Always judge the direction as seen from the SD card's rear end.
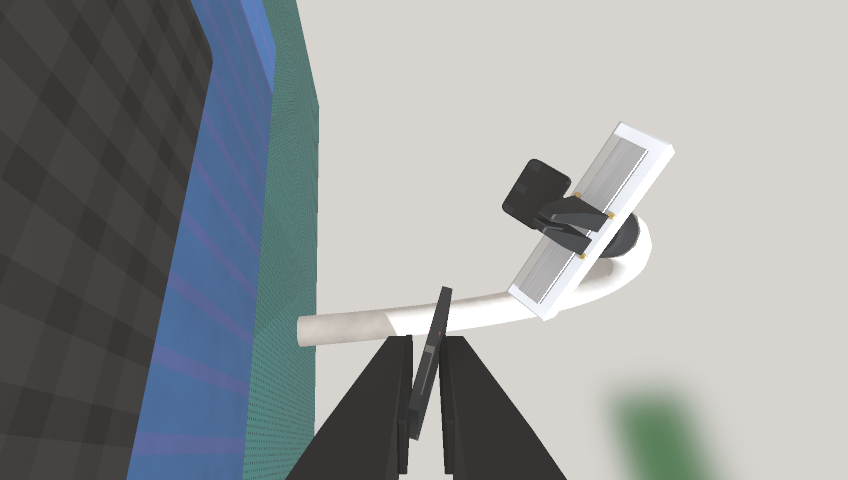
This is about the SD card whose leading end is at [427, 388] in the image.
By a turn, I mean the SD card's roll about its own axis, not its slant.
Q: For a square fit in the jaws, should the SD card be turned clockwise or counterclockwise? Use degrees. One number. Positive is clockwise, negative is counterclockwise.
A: -16

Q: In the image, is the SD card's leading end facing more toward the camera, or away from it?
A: away
